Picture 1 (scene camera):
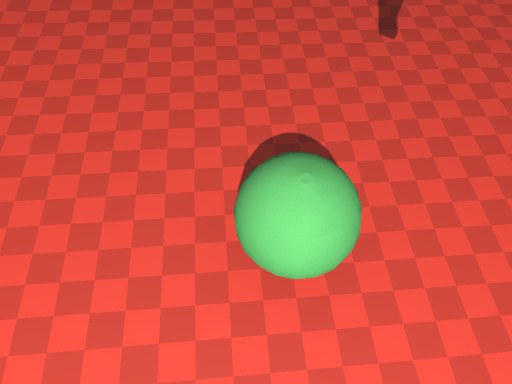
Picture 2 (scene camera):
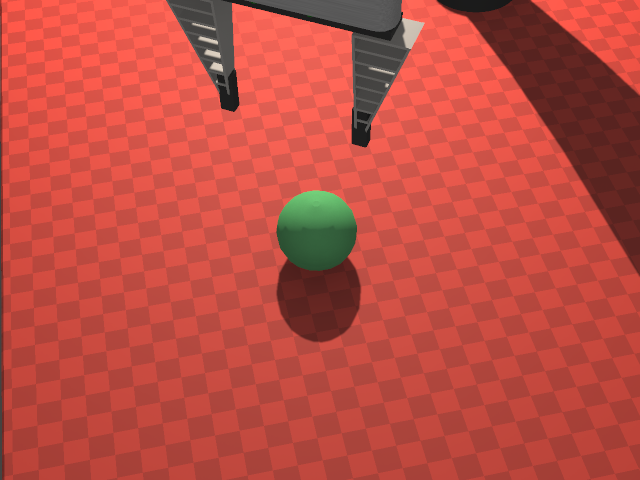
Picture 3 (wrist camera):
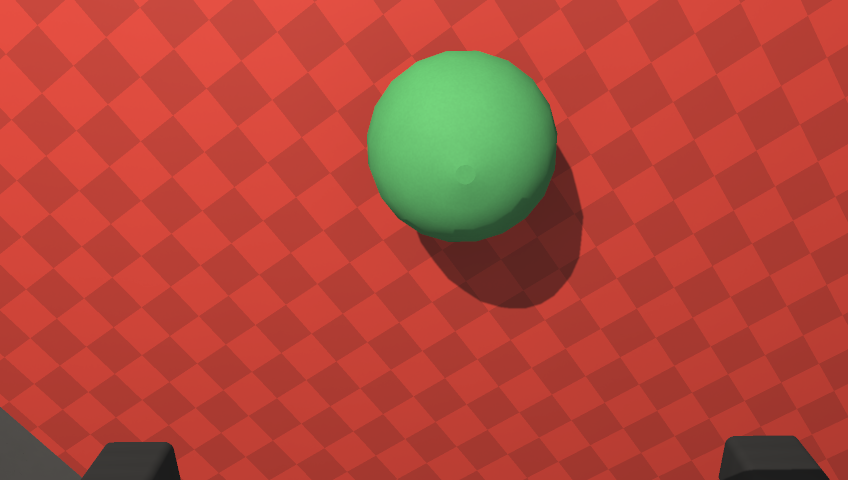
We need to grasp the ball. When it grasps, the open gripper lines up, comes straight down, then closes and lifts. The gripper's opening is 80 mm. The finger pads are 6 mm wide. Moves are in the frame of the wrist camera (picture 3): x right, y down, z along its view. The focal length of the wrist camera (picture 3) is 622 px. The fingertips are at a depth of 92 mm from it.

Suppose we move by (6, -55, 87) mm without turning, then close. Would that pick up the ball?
No

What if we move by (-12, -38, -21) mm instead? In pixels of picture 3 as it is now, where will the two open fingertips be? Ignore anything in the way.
(2, 201) and (704, 185)
